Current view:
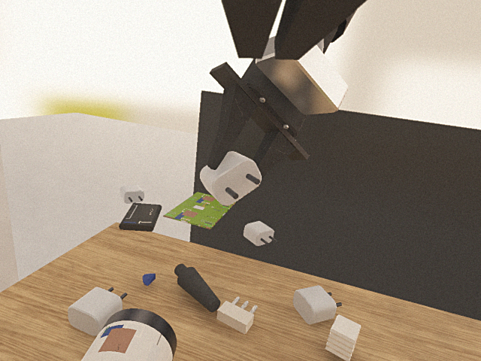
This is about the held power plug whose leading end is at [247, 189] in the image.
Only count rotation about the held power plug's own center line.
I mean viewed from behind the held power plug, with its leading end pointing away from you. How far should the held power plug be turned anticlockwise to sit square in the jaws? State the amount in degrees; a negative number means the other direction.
-19
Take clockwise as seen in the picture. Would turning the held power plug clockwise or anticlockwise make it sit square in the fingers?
anticlockwise
